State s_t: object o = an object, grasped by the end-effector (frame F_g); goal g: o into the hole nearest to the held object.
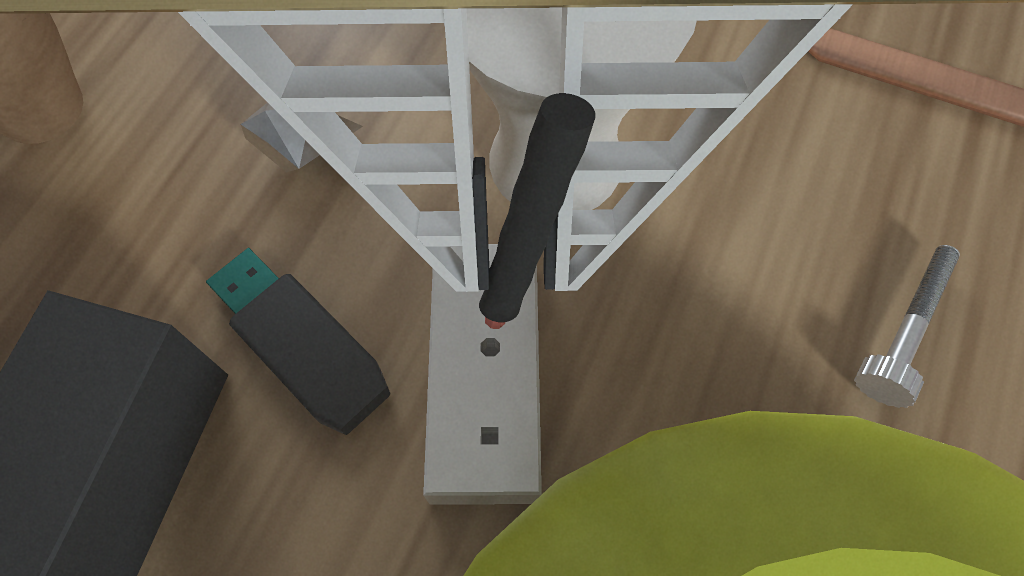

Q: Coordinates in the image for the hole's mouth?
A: (490, 347)

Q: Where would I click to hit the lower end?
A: (494, 320)

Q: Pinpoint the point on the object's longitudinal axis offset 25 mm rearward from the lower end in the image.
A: (519, 250)

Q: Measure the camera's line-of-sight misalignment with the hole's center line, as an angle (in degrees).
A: 20

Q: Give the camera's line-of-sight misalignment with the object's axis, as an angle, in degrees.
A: 28

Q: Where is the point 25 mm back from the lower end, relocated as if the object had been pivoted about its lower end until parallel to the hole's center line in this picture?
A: (489, 261)

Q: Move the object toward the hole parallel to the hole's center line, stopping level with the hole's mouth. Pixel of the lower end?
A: (496, 347)

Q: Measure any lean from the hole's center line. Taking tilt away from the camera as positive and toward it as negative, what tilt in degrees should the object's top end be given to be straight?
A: -4°

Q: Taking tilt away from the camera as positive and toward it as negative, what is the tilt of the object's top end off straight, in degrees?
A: +4°

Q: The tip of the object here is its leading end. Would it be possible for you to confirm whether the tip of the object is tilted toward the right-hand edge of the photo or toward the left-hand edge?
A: It is tilted toward the left-hand edge.

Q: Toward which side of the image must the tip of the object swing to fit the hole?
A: Right

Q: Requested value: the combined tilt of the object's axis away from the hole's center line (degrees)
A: 12
